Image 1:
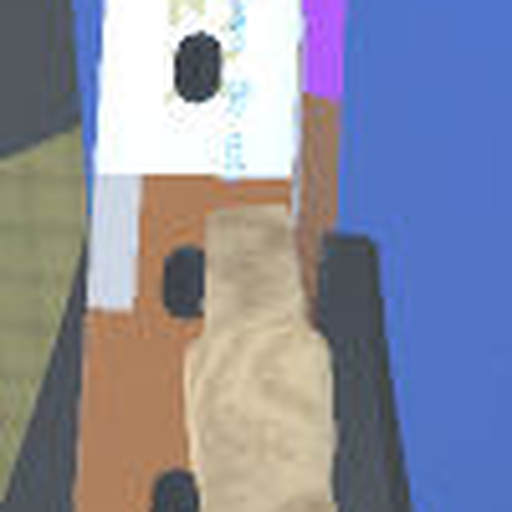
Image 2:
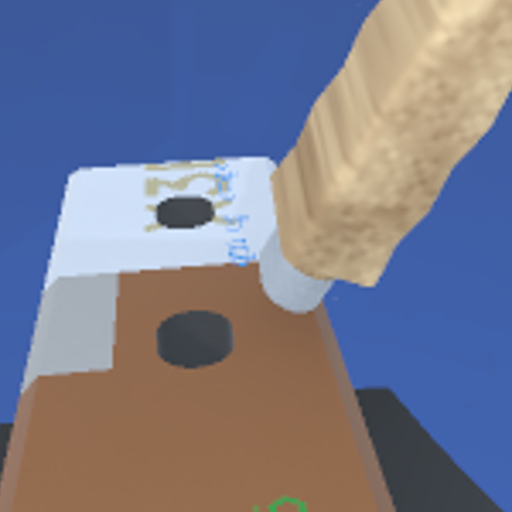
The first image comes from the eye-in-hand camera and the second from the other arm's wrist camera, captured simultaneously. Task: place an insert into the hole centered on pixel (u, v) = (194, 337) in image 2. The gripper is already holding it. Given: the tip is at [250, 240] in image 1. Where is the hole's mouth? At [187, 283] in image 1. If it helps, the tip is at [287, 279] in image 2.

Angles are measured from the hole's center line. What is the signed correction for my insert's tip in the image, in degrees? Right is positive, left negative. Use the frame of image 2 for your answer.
26.6°
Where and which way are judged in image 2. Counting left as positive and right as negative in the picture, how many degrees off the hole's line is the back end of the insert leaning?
-26.6°
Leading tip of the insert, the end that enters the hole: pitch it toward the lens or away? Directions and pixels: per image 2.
Toward the lens
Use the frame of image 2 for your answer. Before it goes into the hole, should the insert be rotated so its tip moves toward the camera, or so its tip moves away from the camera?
It should be rotated so its tip moves toward the camera.
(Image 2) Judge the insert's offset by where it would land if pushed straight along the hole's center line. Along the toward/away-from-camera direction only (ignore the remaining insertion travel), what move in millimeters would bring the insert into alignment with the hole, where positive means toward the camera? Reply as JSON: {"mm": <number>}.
{"mm": 7}
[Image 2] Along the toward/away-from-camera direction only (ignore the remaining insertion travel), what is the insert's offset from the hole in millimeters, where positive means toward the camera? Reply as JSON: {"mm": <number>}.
{"mm": -7}
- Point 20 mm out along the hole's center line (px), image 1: [111, 287]
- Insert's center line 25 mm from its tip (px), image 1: [254, 304]
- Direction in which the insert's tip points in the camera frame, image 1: [-0.13, -0.16, 0.98]
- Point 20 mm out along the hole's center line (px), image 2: [184, 147]
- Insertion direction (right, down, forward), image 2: [0.02, 0.96, 0.28]
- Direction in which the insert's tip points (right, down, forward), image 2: [-0.44, 0.77, 0.46]
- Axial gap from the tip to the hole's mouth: 2 mm
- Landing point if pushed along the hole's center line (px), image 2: [287, 297]
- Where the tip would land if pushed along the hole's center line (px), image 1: [257, 240]
